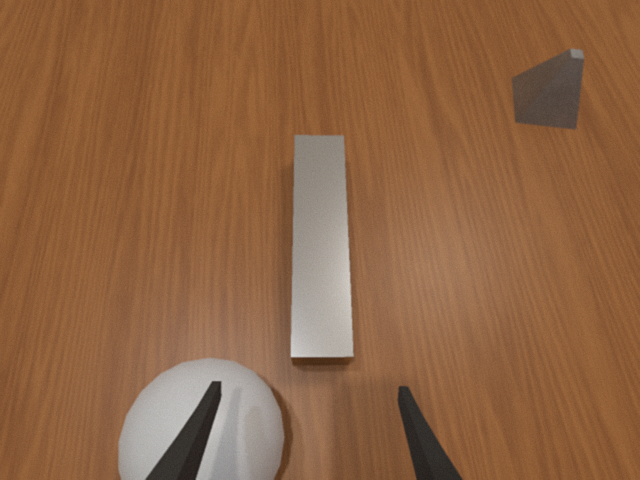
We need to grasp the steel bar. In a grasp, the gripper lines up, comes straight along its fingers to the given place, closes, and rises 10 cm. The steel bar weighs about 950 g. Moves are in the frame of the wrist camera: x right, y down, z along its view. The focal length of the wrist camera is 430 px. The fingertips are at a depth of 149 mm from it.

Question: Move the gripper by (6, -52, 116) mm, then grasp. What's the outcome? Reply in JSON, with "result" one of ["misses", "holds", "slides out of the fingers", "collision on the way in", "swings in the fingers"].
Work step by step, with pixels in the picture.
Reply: Open fingertips: (275, 238) and (374, 241)
Their height above the table: 11 mm
Way in: clear.
The fingers overlap it by 24 mm from their tips.
Width at the pads: 32 mm
Once gripped, the pads press on it head-on.
Weight: about 950 g
Center of mass: (320, 242)
The pads can hold that.
Answer: {"result": "holds"}
